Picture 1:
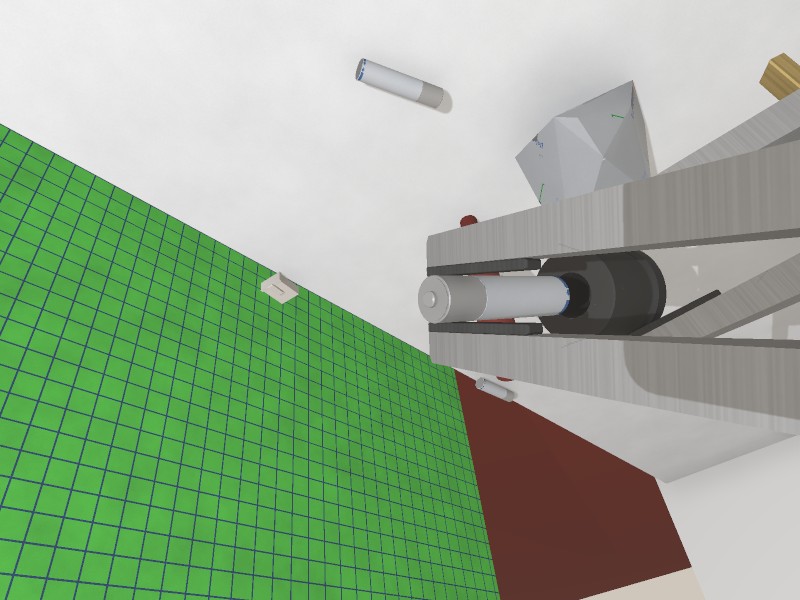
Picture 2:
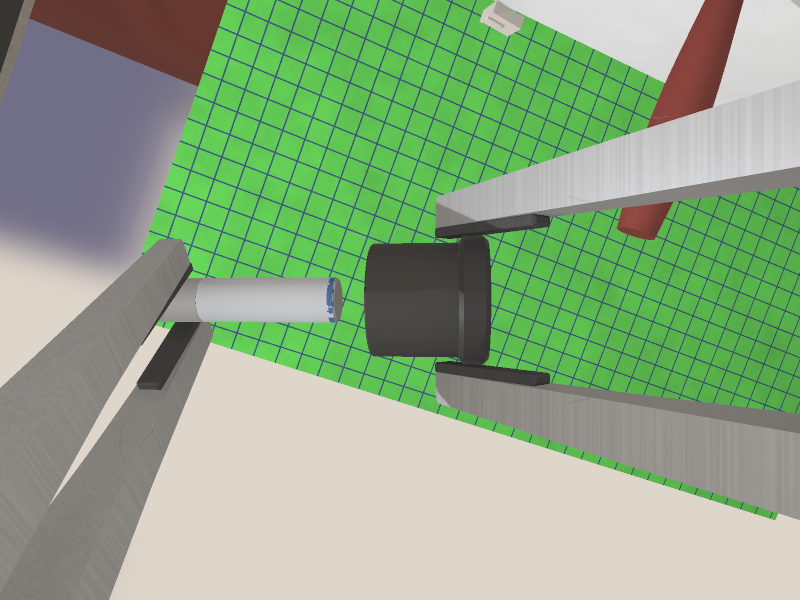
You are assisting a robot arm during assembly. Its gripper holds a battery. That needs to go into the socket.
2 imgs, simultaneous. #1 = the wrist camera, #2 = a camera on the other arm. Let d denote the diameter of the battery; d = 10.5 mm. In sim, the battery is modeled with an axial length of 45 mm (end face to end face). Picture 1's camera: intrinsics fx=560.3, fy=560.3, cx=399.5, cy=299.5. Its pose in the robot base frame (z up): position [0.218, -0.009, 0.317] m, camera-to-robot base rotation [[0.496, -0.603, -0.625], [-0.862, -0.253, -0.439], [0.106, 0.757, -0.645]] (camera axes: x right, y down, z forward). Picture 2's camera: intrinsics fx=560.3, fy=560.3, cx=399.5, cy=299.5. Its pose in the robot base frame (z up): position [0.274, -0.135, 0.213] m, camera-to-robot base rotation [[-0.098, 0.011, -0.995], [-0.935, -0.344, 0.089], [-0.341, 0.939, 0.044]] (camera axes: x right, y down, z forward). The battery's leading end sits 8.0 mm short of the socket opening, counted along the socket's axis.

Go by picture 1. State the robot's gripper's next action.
It's lined up and straight, so slide it straight in.
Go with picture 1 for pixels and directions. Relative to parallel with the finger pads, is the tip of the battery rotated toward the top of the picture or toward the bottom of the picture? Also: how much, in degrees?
0°
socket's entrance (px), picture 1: (570, 295)
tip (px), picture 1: (553, 295)
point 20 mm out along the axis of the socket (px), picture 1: (525, 296)
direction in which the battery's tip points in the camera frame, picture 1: [0.77, -0.02, 0.63]
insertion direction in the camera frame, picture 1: [0.77, -0.02, 0.63]
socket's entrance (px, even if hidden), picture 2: (372, 299)
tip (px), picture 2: (338, 300)
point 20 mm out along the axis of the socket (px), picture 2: (288, 299)
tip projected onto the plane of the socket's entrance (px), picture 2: (372, 300)
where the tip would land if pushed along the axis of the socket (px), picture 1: (570, 295)
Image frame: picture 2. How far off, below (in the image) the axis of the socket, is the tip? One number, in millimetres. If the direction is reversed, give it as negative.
0.0
